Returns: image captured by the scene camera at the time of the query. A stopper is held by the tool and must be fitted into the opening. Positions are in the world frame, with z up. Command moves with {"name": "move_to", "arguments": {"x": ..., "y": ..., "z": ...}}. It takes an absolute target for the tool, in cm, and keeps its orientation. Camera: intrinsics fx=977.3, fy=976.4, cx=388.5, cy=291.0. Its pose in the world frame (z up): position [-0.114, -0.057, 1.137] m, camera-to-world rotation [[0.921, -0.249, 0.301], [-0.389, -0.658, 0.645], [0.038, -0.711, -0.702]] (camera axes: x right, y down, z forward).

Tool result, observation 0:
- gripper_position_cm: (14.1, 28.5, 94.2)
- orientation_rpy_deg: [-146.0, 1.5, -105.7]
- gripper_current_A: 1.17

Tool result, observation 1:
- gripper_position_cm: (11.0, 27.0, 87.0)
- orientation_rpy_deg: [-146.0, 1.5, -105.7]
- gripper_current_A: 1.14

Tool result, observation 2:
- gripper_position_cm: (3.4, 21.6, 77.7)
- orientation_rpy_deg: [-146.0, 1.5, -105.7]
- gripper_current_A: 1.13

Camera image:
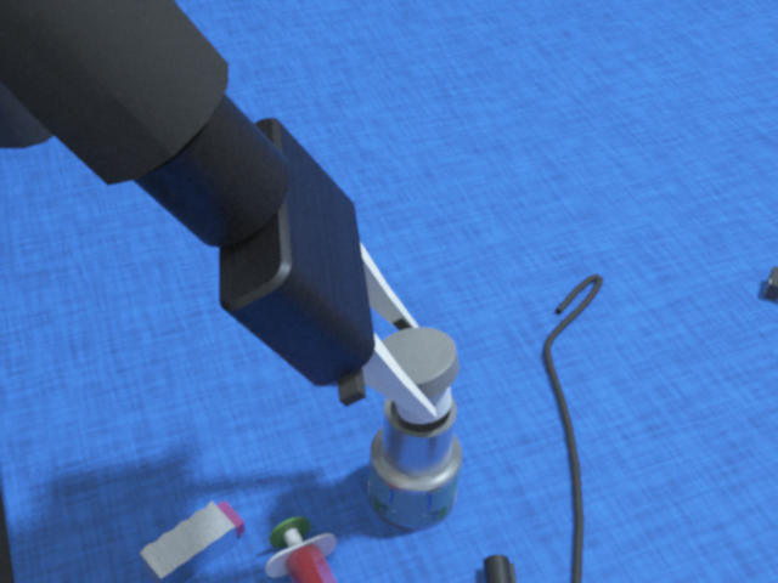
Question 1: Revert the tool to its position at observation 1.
{"name": "move_to", "arguments": {"x": 11.0, "y": 27.0, "z": 87.0}}
